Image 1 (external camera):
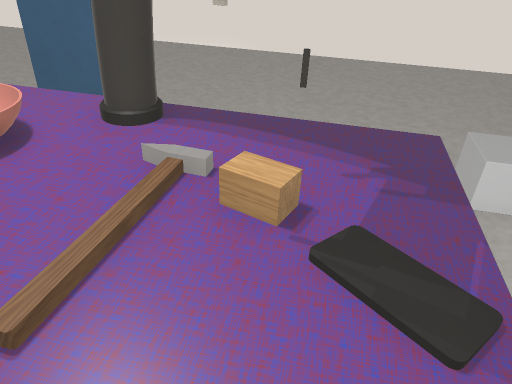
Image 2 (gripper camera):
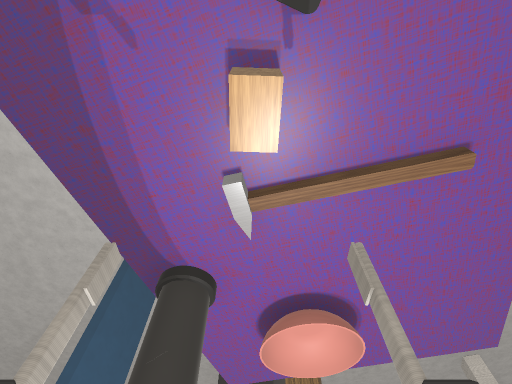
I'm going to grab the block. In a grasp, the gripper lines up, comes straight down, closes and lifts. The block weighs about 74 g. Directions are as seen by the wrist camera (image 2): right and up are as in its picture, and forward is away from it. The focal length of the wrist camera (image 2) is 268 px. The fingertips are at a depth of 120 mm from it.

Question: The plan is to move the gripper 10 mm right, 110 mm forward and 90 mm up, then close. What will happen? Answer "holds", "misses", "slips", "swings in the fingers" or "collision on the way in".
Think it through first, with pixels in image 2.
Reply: Open fingertips: [196, 117] and [316, 117]
Their height above the table: 45 mm
Way in: clear.
Between the pads: nothing. They close 4 mm short of it.
Answer: misses
